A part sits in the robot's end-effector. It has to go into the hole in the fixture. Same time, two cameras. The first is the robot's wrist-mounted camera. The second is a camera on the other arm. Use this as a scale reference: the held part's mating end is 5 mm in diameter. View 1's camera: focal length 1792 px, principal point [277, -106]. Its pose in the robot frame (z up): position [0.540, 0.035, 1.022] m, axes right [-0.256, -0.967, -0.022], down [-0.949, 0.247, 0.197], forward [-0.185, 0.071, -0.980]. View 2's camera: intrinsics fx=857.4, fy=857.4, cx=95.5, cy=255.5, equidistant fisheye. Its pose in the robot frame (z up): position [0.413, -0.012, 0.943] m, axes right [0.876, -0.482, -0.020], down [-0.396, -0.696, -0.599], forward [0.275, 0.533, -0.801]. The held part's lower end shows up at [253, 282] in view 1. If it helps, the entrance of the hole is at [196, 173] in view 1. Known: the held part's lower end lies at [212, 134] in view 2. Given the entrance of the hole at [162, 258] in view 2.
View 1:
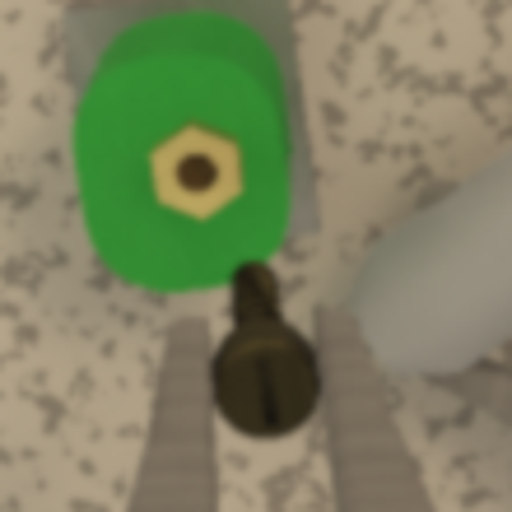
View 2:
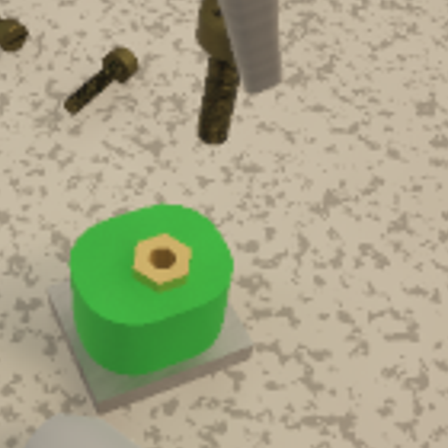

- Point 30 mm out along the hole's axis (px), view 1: [178, 270]
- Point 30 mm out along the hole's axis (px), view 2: [169, 149]
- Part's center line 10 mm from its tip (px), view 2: [221, 88]
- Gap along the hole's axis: 41.0 mm
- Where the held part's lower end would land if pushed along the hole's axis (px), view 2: [193, 289]
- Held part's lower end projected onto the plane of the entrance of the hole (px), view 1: [265, 146]
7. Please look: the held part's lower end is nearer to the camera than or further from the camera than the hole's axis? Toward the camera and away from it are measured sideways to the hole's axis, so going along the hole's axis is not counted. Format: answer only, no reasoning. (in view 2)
Nearer
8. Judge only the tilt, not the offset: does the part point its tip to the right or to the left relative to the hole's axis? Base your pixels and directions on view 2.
Left
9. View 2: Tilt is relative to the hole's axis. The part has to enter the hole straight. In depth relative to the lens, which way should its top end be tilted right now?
Away from the lens
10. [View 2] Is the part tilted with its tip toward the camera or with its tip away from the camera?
It's tilted 4° with its tip away from the camera.
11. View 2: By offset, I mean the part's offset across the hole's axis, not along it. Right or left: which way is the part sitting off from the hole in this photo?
right
